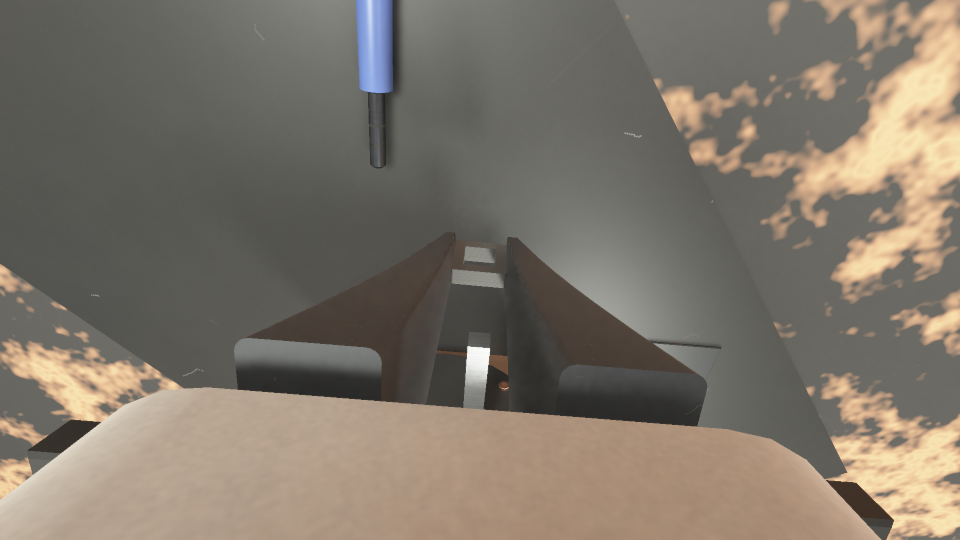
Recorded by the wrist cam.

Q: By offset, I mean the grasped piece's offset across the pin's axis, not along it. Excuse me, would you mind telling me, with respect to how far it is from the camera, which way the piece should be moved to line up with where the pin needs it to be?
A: Nearer the camera

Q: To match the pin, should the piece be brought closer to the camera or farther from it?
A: Closer

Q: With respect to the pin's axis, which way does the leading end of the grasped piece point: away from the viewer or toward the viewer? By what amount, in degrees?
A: 2 deg away
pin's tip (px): (479, 339)
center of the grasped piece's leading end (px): (478, 270)
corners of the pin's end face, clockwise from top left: (469, 331), (490, 333), (490, 348), (467, 346)
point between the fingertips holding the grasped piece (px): (480, 253)
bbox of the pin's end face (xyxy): [467, 331, 490, 348]
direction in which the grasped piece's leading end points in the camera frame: [-0.08, 0.81, 0.58]
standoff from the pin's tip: 26.9 mm
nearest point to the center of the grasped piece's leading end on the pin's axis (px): (484, 281)
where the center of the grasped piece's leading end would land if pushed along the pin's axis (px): (474, 328)
